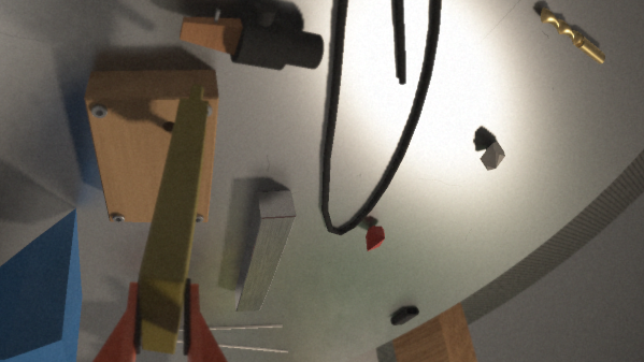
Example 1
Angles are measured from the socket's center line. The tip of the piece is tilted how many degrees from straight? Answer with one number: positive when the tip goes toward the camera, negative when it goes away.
-6.8°
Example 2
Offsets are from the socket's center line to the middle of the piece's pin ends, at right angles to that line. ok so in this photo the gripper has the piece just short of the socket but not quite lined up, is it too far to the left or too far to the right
too far to the right
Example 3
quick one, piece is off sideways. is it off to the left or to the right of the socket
to the right
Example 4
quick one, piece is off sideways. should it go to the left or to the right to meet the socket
to the left
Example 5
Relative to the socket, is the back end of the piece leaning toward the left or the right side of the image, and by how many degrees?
Toward the left side, 7.4 degrees
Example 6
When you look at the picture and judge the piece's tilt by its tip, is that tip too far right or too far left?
The tip is too far right.
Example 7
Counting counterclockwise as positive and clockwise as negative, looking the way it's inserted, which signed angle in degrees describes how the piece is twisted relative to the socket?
-1.8°
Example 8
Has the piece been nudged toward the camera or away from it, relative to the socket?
Toward it
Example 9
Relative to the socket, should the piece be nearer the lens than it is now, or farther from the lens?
Farther
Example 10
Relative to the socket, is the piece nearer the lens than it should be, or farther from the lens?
Nearer
